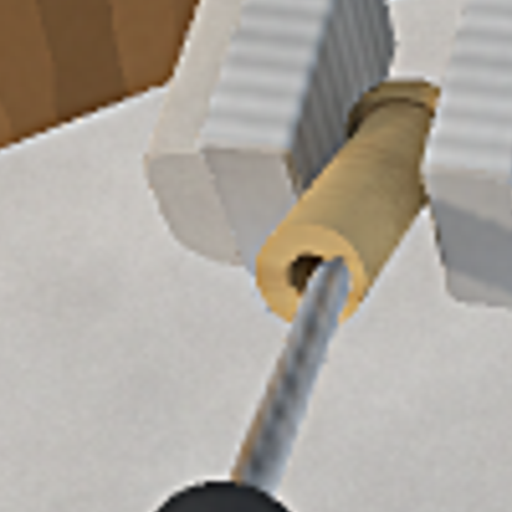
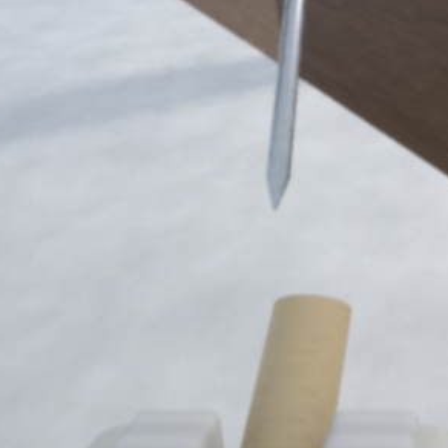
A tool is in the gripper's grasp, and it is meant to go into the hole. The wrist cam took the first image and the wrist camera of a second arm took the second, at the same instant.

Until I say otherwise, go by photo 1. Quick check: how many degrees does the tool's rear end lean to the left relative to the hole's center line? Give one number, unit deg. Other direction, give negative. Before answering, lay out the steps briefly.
Tip at x=340, y=257
30 mm back along its center line: x=255, y=477
If it were straight, that would be at x=178, y=484
The difference has a component of 76.0 px to the right
At about 18.38 px/mm, that's 76.0 / 18.38 = 4.1 mm
Its rear end leans asin(4.1 / 30) = 8° that way, so its tip points to the left
Answer: -8
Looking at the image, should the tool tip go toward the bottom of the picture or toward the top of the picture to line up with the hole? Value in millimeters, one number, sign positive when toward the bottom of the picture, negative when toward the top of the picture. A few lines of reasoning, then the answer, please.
Tip at x=340, y=257, hole at x=309, y=276
Gap along the axis ≈ 8.5 mm
Pushed straight in, it lands at x=374, y=209
Its miss has a component of 70.9 px toward the top of the picture
Scale that way ≈ 13.04 px/mm
Offset = 70.9 / 13.04 = 5.4 mm
Answer: 5.4
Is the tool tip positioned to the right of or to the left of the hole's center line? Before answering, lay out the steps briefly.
Tip at x=340, y=257, hole at x=309, y=276
Gap along the axis ≈ 8.5 mm
Pushed straight in, it lands at x=374, y=209
Its miss has a component of 67.9 px to the right
Scale that way ≈ 13.62 px/mm
Offset = 67.9 / 13.62 = 5.0 mm
Answer: Right
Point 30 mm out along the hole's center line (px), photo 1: x=154, y=488
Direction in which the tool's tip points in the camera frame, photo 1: [-0.01, -0.24, 0.97]
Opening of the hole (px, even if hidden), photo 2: x=313, y=307
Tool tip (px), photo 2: x=274, y=210
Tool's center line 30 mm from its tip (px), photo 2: x=293, y=13
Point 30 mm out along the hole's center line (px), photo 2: x=355, y=88
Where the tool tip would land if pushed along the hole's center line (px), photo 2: x=254, y=288
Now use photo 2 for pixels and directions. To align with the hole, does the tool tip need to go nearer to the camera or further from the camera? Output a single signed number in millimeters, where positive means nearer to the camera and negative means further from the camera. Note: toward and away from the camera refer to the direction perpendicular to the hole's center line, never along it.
-4.0
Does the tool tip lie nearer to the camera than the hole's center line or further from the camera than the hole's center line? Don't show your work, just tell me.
Nearer
